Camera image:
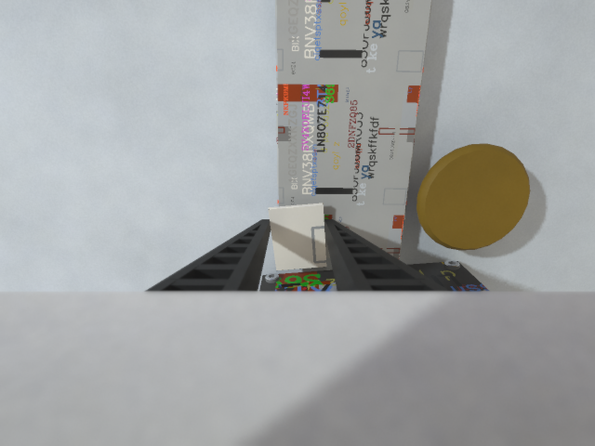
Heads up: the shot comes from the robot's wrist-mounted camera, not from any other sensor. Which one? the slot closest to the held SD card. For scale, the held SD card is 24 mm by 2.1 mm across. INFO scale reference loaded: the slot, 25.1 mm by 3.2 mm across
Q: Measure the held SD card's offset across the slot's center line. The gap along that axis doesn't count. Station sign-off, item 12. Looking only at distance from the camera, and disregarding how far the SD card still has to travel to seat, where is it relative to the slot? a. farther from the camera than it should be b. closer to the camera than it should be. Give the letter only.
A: a

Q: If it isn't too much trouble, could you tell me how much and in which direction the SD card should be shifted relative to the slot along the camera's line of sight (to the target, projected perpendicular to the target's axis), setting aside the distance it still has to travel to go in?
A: 2 mm toward the camera

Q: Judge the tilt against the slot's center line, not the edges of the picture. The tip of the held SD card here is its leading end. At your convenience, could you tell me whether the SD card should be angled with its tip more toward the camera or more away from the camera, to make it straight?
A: Toward

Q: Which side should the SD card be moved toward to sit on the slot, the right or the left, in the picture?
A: right

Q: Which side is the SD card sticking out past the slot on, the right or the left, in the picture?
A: left
